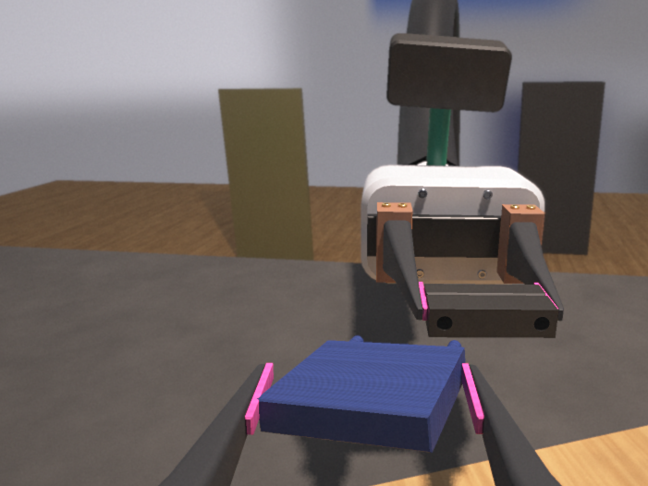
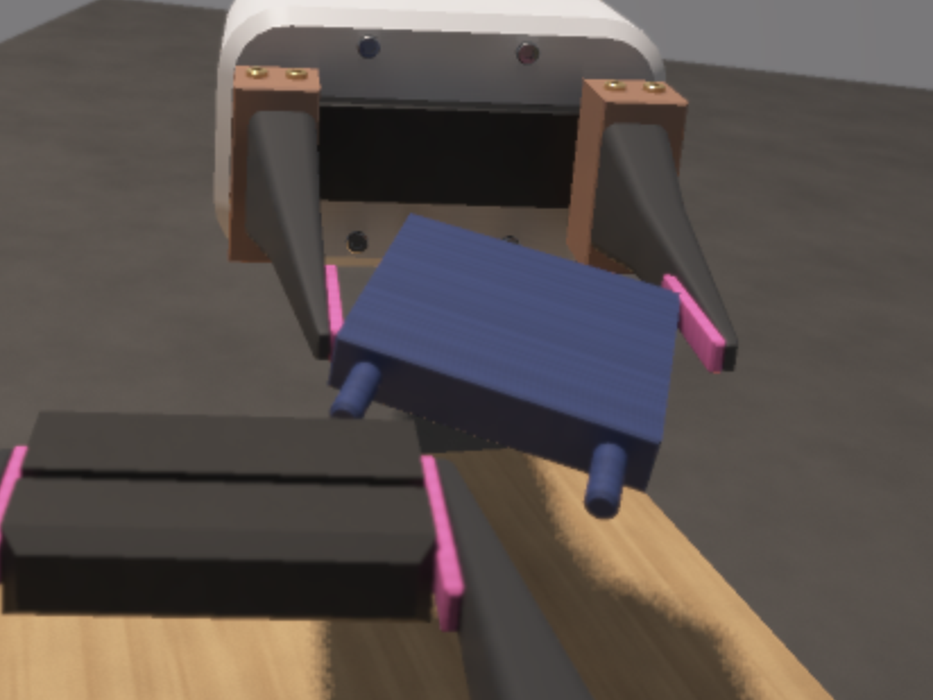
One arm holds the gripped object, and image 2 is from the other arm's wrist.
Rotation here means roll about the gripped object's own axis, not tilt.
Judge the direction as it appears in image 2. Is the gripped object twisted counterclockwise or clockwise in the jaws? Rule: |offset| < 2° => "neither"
Clockwise

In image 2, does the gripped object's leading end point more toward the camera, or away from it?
Toward

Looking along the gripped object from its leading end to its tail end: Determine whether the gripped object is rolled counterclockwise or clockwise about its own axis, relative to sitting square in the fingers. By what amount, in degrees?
Clockwise, 6°
